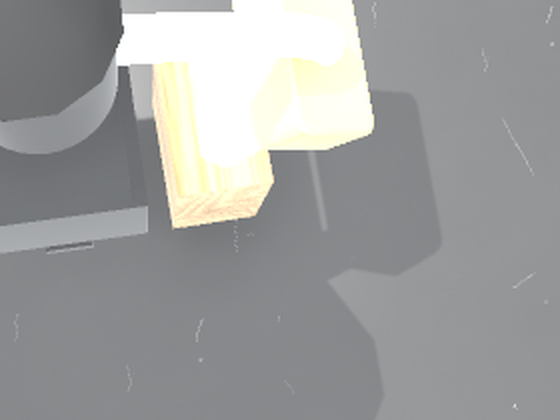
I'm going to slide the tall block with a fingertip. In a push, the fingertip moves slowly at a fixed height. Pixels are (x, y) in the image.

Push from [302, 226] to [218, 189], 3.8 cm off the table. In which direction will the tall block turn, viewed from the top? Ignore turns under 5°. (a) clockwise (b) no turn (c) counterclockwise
a
